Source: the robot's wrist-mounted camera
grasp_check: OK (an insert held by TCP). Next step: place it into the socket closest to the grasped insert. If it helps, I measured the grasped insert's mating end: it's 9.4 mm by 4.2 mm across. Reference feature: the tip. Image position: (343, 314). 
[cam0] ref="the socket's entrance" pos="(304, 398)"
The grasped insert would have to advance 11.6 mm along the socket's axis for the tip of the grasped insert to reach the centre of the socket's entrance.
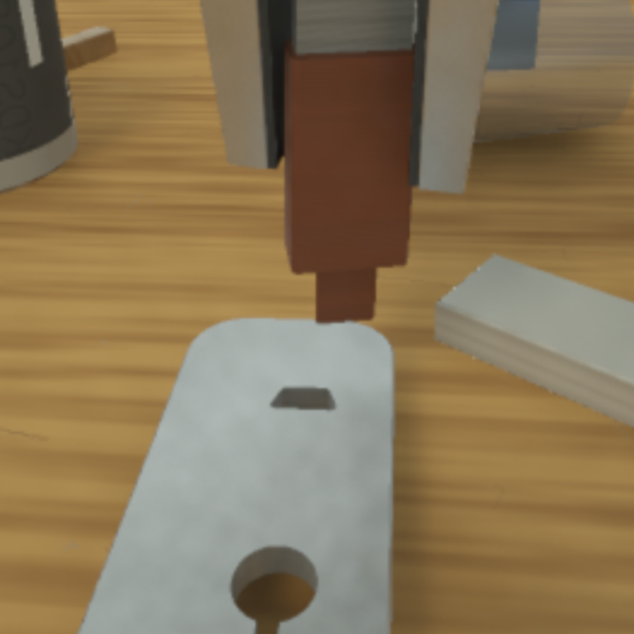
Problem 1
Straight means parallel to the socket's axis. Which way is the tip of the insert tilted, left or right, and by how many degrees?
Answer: Left, 3 degrees
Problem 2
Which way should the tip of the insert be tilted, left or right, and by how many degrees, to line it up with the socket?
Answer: Right, 3 degrees
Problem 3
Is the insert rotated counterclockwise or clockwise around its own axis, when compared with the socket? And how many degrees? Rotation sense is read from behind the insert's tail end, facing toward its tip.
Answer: counterclockwise, 15°
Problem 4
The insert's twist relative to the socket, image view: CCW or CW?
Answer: CCW
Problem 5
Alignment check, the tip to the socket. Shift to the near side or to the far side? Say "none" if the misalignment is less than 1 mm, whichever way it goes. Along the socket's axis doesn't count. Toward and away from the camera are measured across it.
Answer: near side
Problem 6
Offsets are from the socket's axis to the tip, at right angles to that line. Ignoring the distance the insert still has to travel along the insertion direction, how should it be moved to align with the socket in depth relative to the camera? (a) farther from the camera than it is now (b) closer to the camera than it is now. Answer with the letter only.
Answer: b
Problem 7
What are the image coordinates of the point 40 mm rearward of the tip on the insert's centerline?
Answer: (350, 74)
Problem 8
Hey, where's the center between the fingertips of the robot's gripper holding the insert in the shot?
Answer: (349, 157)
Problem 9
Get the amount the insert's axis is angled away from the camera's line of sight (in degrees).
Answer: 54°
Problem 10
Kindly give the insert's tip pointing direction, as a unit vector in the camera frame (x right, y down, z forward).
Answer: [-0.01, 0.91, 0.42]
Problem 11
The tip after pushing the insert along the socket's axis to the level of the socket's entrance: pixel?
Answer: (344, 373)
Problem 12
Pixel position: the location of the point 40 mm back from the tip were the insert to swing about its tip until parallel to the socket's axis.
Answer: (337, 72)
